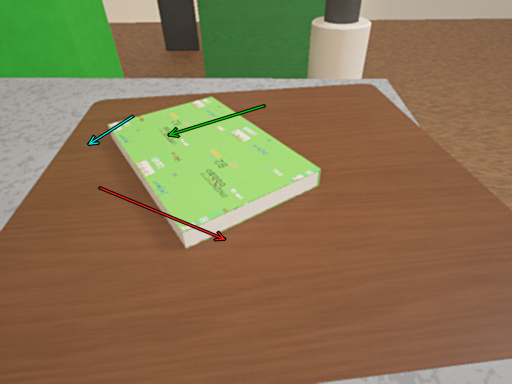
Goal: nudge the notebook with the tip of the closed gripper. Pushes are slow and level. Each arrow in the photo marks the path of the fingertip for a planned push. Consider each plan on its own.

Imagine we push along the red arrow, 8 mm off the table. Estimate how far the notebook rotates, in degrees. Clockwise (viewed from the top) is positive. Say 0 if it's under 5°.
-13

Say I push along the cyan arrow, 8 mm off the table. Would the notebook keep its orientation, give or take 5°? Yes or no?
No
